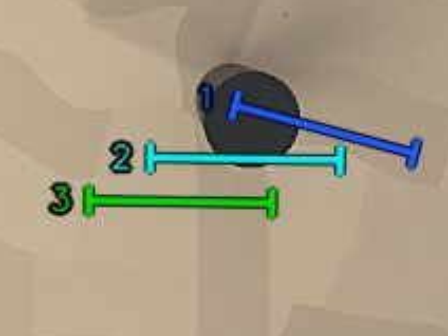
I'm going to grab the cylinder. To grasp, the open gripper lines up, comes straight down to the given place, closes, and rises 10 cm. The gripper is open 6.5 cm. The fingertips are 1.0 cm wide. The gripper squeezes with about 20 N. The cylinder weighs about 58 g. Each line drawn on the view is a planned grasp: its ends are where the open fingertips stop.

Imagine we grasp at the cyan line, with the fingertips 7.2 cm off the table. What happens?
It slips out as the fingers close.
